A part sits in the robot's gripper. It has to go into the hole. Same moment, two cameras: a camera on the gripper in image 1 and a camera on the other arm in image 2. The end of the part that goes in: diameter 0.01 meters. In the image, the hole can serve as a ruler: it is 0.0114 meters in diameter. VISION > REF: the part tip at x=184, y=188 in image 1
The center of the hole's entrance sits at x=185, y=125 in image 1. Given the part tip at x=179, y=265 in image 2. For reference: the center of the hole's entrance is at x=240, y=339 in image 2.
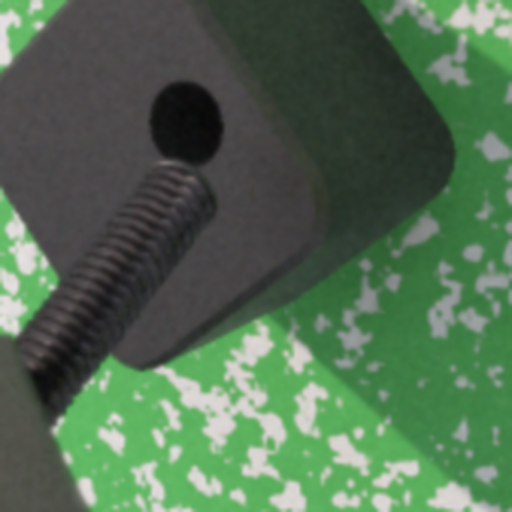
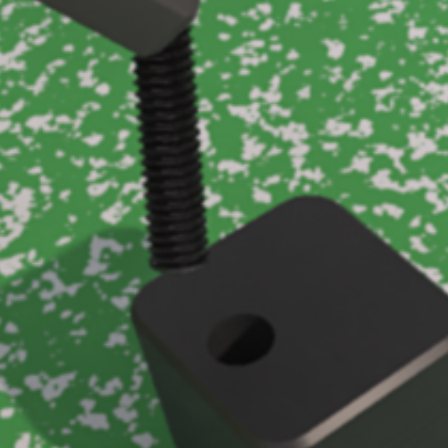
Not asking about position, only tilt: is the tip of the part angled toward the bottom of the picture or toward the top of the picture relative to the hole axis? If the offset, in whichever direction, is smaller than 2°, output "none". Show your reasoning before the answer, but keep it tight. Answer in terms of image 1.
Tip at x=184, y=188
30 mm back along its center line: x=50, y=361
If it were straight, that would be at x=32, y=243
The difference has a component of 122.1 px toward the bottom of the picture
At about 9.1 px/mm, that's 122.1 / 9.1 = 13.4 mm
Its tail end leans asin(13.4 / 30) = 27° that way, so its tip points toward the top of the picture
Answer: Up

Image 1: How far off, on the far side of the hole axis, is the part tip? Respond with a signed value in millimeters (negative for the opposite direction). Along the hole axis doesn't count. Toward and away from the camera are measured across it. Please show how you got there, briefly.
Image 1: tip at x=184, y=188, hole at x=185, y=125
Image 2: tip at x=179, y=265, hole at x=240, y=339
Let g be the gap along the axis, d the offset away from image 1's camera, and s the offset downward in image 1
s ≈ 7.5 mm
In image 1 it looks 2.1 mm out along the axis: 0.56 g + 0.83 d - 0.03 s = 2.1
In image 2 it looks -6.6 mm across the axis (right is positive): 1.0 d - 0.08 s = -6.6
Solving: g = 13.0 mm, d = -6.0 mm
Answer: -6.0

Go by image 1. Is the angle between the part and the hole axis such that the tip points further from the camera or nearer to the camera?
Nearer

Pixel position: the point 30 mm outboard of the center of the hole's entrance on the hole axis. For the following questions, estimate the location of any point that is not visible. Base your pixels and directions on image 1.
x=44, y=168

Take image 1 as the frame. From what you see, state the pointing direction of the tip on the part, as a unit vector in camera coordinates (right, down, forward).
[0.57, -0.71, 0.41]

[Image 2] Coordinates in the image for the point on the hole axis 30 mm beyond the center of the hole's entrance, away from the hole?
x=208, y=208

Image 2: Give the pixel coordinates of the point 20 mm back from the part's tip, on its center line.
x=170, y=141

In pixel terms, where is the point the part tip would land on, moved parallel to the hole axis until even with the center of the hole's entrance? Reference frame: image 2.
x=195, y=318

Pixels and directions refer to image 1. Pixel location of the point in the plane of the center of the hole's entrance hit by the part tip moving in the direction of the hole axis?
x=240, y=168
